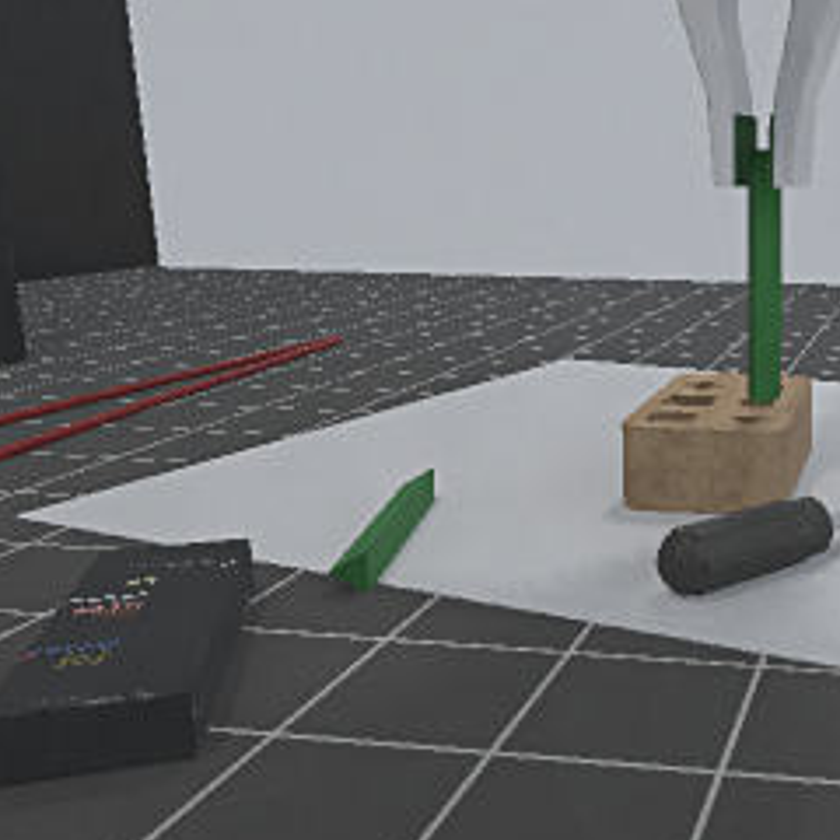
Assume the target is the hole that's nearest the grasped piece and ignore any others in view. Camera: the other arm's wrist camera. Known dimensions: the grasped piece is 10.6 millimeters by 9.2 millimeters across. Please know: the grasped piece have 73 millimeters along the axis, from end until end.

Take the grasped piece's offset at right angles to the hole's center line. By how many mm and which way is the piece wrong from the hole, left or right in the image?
3.5 mm right

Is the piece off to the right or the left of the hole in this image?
The right
